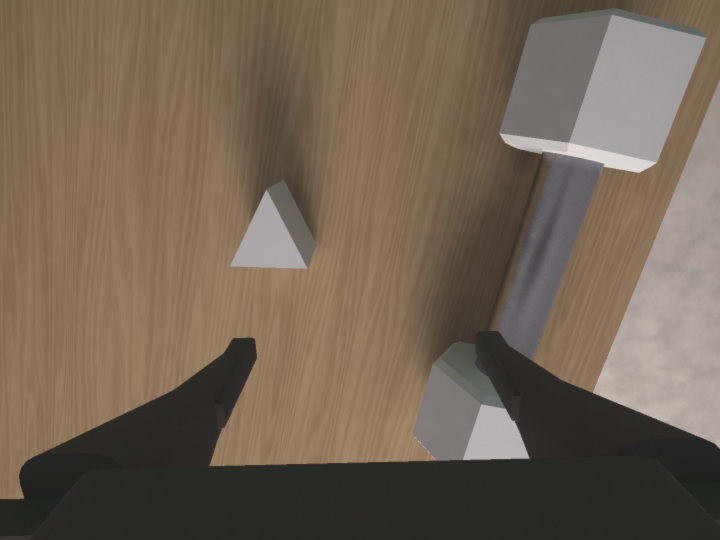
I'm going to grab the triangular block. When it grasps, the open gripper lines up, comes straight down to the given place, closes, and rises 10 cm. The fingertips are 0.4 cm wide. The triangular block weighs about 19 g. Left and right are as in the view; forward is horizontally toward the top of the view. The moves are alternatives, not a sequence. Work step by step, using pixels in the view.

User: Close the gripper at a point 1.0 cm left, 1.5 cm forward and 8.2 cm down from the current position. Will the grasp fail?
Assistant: Open fingertips: [273, 233] and [410, 229]
Their height above the table: 1.8 cm
Way in: a finger hits the triangular block at [249, 253].
Answer: Yes.

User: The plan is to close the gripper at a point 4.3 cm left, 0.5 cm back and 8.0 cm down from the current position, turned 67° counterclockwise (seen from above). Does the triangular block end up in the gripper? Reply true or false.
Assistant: Open fingertips: [251, 333] and [292, 214]
Their height above the table: 2.0 cm
Way in: a finger hits the triangular block at [279, 214].
Answer: false

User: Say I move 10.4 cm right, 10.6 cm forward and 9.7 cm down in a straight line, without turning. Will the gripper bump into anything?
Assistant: Path of the gripper's tip: [365, 345] to [609, 16]
Height above the table: 10.0 cm to 0.3 cm
After 8.2 cm, a finger hits the dumbbell at [609, 147].
Answer: Yes.

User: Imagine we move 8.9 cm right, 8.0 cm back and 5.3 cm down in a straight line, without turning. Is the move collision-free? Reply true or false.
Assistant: Path of the gripper's tip: [365, 345] to [560, 452]
Height above the table: 10.0 cm to 4.7 cm
After 11.1 cm, a finger hits the dumbbell at [466, 450].
Answer: false
